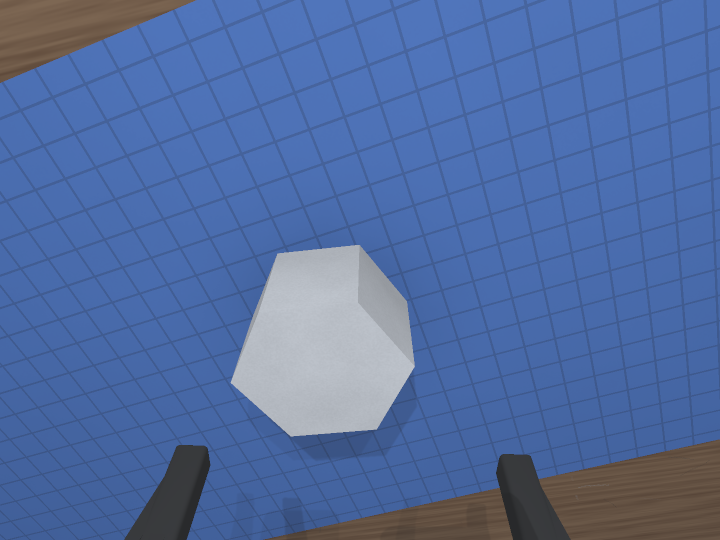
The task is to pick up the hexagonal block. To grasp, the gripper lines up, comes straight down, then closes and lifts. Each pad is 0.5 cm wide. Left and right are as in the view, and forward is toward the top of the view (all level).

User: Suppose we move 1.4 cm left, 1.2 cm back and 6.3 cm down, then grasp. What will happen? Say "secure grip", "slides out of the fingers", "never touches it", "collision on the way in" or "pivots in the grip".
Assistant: secure grip
